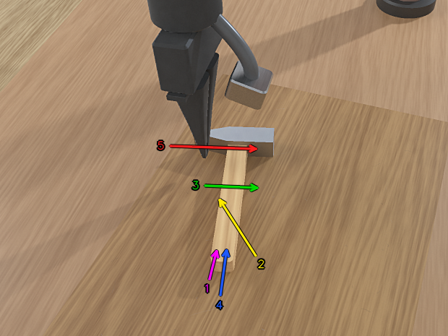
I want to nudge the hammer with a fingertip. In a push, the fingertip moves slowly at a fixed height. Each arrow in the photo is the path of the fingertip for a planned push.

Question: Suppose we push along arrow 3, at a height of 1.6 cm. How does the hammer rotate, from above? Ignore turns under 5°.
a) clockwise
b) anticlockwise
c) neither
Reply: b
